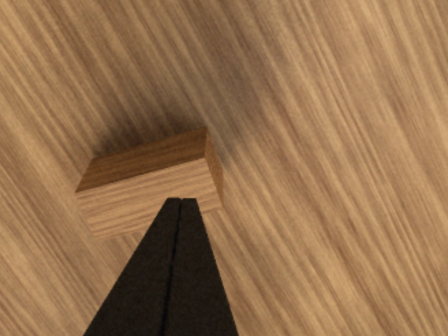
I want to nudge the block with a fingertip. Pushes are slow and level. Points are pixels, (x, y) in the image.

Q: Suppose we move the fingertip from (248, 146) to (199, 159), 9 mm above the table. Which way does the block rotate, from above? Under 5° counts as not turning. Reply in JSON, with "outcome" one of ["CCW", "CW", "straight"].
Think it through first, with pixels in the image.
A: In the image, it goes mostly left.
The center of mass is at (153, 182). Projected to the push's height, it's at (156, 171).
The push's line passes through the center of mass.
Pushing left, through the center of mass, slides it with almost no turn.
Answer: {"outcome": "straight"}
